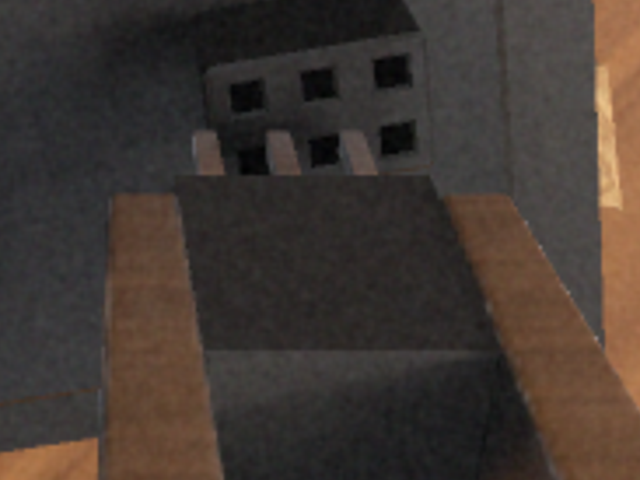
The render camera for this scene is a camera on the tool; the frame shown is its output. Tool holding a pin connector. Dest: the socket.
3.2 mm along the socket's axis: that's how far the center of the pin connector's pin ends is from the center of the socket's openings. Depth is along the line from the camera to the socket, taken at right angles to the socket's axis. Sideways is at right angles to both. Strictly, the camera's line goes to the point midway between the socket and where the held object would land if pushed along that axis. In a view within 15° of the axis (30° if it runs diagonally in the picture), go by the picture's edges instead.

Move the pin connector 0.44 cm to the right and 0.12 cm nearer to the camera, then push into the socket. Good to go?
Not yet. Tilt the pin connector's back end 5 degrees nearer to the camera, pivoting on its tip. Roll it 11 degrees anticlockwise, as seen from its back end. Then make that move, and slide it straight in.
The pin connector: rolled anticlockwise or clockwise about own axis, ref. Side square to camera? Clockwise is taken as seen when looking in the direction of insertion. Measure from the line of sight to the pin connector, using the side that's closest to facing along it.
Clockwise
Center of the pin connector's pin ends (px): (273, 173)
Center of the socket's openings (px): (322, 119)
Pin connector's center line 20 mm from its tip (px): (315, 329)
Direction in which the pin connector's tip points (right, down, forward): [0.00, -0.56, 0.83]
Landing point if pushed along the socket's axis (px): (268, 155)
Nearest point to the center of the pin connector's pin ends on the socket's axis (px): (328, 136)
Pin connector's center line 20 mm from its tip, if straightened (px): (313, 304)
